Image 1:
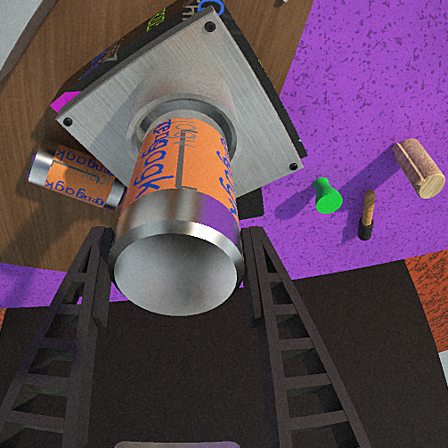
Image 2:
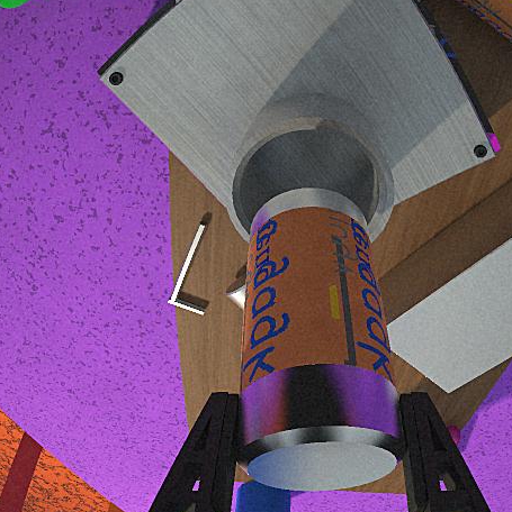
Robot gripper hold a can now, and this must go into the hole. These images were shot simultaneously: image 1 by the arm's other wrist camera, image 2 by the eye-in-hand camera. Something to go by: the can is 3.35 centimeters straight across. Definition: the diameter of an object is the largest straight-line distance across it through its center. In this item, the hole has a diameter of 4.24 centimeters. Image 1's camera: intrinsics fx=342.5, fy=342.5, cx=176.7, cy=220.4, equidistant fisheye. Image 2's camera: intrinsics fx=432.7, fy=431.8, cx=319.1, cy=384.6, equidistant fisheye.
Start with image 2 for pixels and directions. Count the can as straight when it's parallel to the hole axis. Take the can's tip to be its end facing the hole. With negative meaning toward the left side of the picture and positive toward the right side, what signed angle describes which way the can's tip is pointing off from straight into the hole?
-3.4°
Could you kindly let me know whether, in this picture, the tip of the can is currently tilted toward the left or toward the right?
The tip is tilted toward the left.
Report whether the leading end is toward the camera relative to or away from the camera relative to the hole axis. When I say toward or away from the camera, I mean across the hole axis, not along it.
away
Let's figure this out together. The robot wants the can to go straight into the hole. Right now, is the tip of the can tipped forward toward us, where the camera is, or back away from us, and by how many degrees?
Forward toward us, 9.4 degrees.
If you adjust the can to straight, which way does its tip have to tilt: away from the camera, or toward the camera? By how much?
Away from the camera, 9.4 degrees
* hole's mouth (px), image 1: (184, 145)
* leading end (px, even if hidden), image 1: (184, 146)
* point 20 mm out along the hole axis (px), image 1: (185, 174)
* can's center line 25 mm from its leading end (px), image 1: (182, 178)
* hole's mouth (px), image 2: (309, 197)
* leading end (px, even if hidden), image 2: (308, 231)
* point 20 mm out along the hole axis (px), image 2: (307, 229)
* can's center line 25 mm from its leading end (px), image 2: (312, 294)
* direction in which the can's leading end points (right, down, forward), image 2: [-0.05, -0.87, 0.50]
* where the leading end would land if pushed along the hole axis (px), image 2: (309, 215)
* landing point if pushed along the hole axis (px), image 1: (184, 133)
